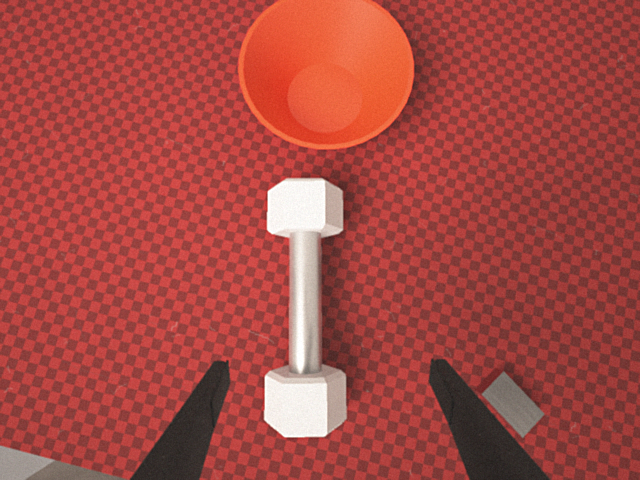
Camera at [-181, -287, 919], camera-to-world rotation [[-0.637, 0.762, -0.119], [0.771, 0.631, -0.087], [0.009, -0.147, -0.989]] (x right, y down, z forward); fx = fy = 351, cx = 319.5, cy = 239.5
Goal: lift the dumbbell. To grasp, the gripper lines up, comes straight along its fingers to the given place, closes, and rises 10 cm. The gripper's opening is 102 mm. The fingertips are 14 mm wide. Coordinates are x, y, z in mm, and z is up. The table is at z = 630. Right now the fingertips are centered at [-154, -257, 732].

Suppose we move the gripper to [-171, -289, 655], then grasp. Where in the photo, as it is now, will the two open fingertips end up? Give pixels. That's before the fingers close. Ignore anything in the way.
[237, 301] and [374, 300]

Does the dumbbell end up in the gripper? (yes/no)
yes

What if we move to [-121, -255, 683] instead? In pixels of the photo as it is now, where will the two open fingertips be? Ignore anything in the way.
[215, 398] and [375, 396]

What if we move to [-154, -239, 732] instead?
[255, 394] and [456, 392]
